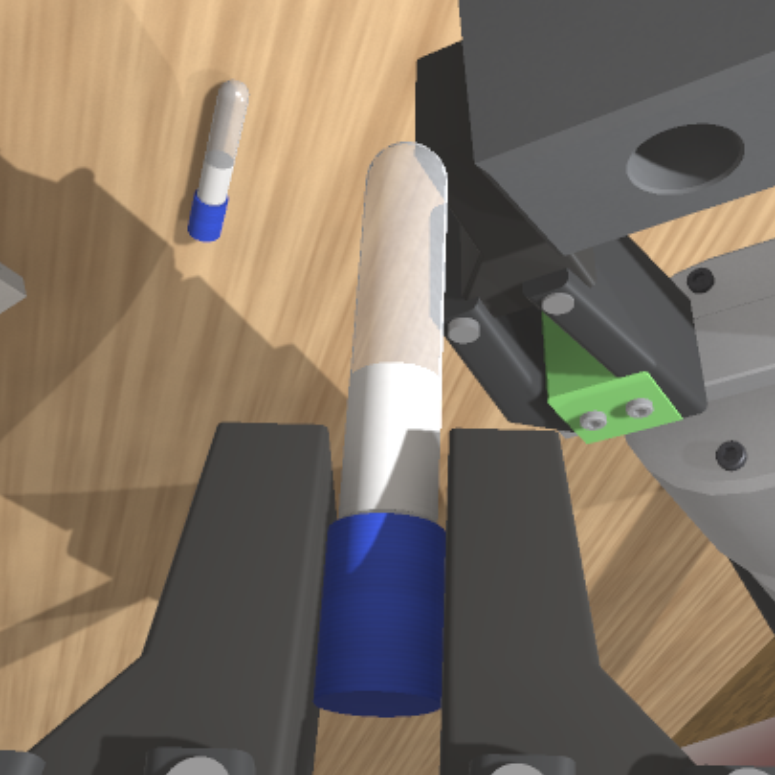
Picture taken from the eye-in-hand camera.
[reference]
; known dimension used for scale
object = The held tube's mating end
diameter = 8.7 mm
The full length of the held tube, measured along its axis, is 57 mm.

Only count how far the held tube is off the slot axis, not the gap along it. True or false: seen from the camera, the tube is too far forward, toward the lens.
True
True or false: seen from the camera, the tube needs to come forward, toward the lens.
False
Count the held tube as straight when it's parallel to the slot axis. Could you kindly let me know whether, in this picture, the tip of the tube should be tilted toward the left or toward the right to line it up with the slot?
The tip should be tilted toward the left.
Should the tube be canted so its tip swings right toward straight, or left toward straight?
Left
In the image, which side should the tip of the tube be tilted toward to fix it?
Left
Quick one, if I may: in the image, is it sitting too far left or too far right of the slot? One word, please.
left
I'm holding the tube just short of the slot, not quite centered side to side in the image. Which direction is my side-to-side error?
Leftward.
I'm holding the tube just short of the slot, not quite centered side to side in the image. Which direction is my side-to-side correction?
Rightward.
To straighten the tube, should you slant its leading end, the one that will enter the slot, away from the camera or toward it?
toward
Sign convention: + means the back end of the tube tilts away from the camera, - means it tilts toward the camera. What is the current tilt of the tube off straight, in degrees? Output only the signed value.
-3
